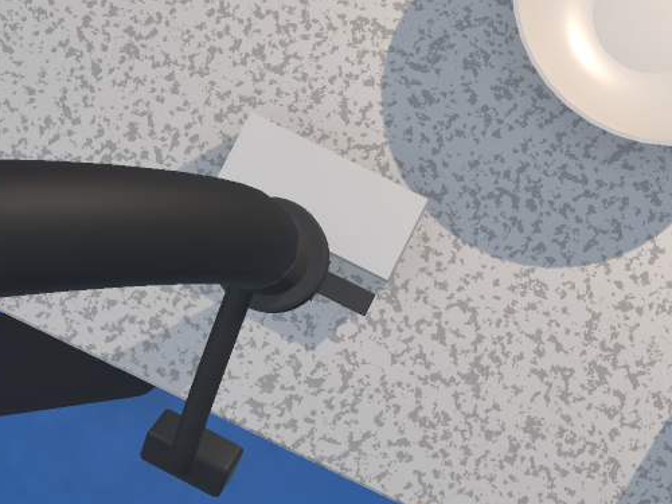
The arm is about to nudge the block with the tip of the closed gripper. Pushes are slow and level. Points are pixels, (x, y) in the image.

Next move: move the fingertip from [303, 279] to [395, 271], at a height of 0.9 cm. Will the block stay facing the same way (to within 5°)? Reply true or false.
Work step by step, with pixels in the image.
In the image, it goes mostly right.
The center of mass is at [320, 198].
The push's line passes below the center of mass.
Pushing right, below the center of mass, turns it counterclockwise.
Answer: false
